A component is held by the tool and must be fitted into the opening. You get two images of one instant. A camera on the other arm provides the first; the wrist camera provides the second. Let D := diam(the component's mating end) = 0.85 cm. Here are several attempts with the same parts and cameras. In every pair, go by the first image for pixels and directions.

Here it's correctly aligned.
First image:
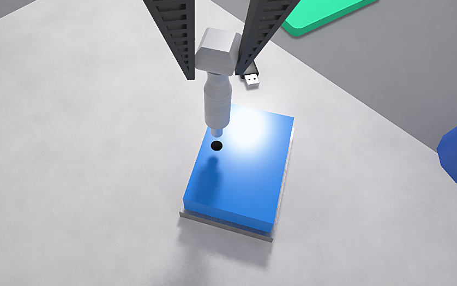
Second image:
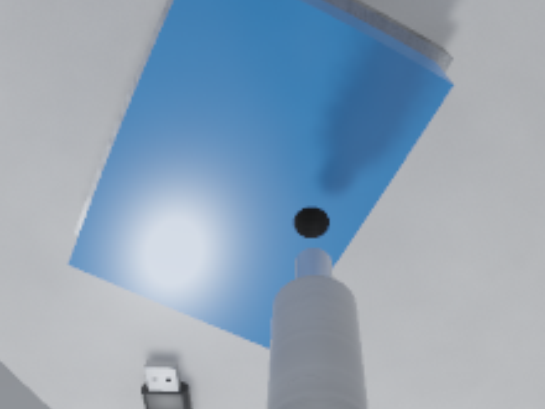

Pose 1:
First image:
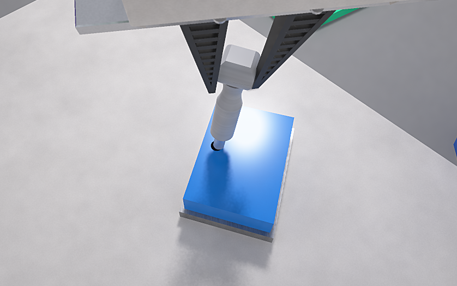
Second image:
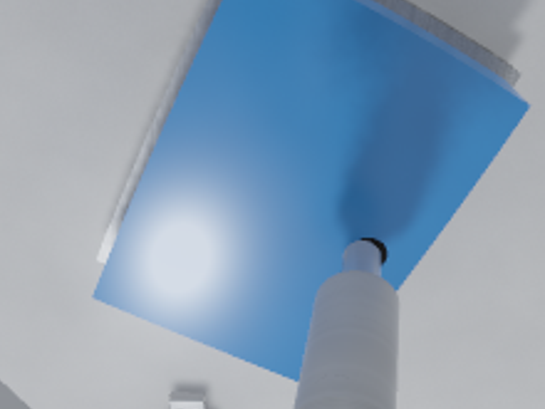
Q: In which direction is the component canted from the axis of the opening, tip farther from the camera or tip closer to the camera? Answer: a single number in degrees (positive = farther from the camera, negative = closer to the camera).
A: -4
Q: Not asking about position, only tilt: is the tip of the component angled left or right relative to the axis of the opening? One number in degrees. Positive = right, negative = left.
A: -7
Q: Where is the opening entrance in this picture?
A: (216, 145)
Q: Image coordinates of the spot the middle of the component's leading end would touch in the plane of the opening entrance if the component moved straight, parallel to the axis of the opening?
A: (218, 146)
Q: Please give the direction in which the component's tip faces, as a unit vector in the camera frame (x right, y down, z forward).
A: [-0.10, 0.61, 0.79]
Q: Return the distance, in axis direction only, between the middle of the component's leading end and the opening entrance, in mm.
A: 1 mm

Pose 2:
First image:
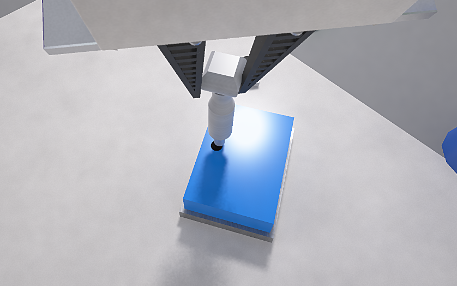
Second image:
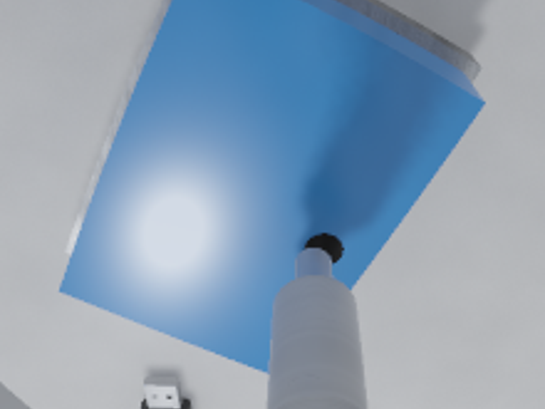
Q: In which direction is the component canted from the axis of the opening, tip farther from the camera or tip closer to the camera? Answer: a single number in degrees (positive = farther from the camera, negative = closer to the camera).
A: 3
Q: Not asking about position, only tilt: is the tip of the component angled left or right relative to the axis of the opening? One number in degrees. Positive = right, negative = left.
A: -1
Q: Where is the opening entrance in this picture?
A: (216, 145)
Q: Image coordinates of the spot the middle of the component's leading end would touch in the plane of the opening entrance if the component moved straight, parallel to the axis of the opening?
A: (219, 143)
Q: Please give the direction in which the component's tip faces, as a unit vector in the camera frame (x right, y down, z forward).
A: [0.01, 0.51, 0.86]
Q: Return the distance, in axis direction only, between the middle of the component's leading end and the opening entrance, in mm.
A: 2 mm
